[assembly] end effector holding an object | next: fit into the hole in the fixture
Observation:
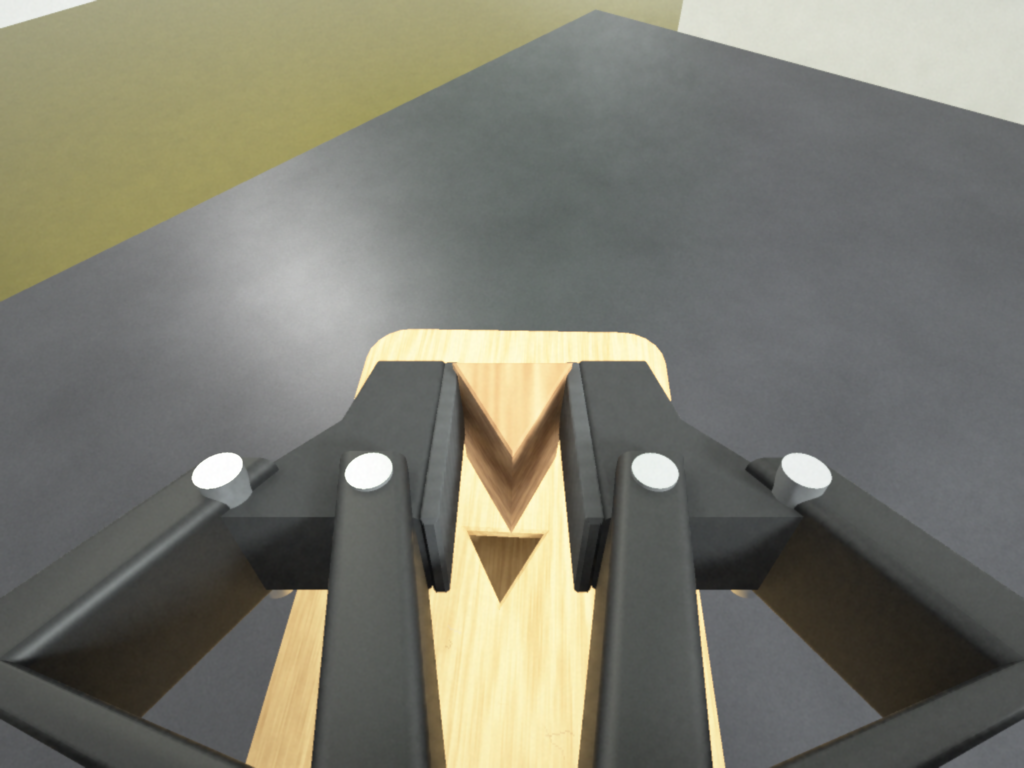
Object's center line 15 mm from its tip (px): [511, 440]

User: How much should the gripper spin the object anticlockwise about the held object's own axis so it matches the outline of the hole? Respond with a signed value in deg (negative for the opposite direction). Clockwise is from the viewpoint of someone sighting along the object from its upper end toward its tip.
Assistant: -4

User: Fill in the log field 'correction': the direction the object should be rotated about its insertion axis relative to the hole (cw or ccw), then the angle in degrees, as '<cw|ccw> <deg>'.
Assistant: cw 4
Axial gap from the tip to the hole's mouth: 40.5 mm

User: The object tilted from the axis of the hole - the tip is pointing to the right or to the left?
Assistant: Left

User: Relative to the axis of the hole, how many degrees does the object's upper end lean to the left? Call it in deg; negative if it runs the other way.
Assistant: -3
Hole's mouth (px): [503, 553]

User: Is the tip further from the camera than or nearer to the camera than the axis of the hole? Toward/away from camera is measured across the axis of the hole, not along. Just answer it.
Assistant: Nearer

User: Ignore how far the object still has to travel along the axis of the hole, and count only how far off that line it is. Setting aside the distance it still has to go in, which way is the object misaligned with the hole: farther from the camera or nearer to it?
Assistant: Nearer
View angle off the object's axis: 23°
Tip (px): [511, 481]

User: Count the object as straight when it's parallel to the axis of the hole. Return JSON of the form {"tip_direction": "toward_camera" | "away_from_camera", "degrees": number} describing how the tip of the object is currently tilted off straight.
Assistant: {"tip_direction": "away_from_camera", "degrees": 2}

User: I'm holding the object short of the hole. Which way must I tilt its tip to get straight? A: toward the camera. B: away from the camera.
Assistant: A
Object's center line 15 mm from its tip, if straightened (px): [506, 437]
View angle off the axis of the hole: 18°
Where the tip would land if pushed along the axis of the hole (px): [519, 556]
